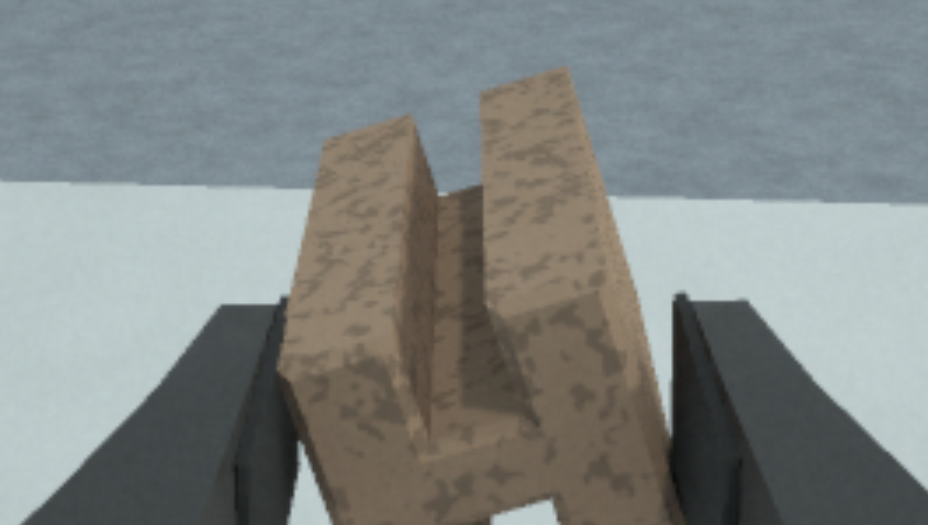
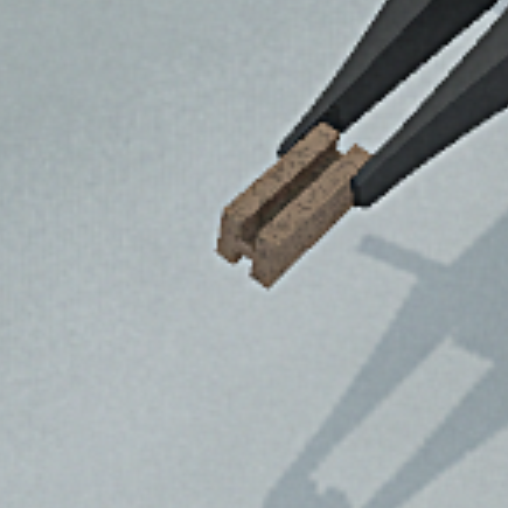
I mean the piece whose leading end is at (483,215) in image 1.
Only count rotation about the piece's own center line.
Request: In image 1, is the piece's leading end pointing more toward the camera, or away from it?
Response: away
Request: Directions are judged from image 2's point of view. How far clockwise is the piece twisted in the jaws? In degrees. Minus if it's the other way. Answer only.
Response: 17
